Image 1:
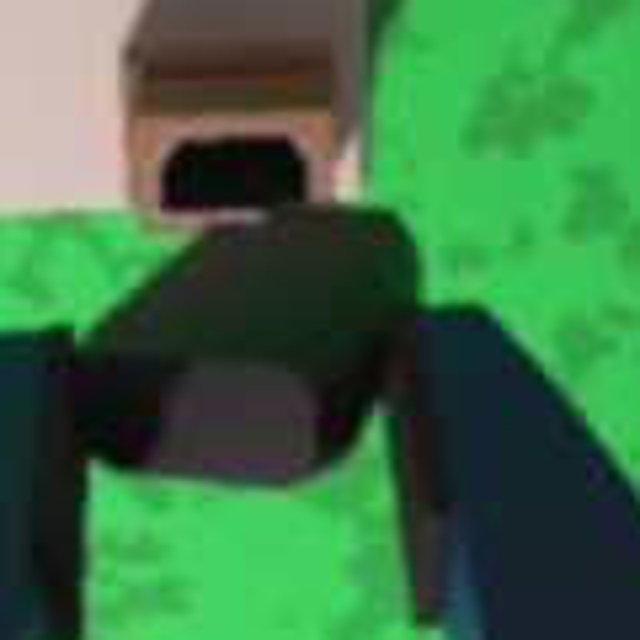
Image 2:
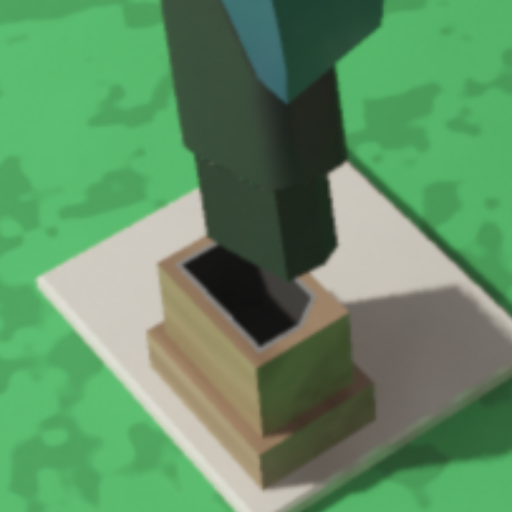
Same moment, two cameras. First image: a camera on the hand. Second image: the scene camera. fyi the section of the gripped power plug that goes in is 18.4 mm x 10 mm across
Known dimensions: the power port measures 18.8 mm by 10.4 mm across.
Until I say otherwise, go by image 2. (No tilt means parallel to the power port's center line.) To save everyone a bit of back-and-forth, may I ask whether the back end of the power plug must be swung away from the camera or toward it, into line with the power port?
Toward
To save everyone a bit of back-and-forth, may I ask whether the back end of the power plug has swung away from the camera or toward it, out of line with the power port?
Away
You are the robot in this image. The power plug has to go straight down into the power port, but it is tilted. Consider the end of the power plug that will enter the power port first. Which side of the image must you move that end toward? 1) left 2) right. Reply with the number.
1
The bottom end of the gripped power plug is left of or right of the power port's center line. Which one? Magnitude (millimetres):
4.0 mm right
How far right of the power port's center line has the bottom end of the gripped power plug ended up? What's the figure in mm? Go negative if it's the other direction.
4.0
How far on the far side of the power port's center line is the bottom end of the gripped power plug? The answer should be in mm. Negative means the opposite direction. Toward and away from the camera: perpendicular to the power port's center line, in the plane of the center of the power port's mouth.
-9.9
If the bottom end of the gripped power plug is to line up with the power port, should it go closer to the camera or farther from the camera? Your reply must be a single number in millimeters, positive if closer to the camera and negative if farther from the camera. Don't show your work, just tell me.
-9.9
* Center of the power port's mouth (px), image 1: [234, 174]
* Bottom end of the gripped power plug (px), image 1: [336, 246]
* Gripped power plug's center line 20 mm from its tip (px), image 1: [289, 304]
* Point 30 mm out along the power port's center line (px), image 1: [245, 285]
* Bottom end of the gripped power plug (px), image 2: [278, 246]
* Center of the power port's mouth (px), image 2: [251, 287]
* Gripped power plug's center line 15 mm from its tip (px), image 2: [262, 140]
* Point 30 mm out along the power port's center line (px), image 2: [236, 128]
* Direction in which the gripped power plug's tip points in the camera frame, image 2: [0.11, 0.94, 0.31]
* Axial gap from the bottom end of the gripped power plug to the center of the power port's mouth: 18.0 mm
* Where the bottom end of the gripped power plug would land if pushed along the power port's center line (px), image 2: [286, 340]
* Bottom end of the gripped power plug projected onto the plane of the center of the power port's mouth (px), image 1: [321, 183]
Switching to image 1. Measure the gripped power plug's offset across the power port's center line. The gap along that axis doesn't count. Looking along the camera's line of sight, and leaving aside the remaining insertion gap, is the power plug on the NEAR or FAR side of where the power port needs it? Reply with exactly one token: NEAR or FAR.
FAR
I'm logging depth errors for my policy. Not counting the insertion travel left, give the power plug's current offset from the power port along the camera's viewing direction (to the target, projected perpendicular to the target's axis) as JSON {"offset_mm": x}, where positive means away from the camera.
{"offset_mm": 3.2}
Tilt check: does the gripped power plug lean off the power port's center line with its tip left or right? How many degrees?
18 deg right
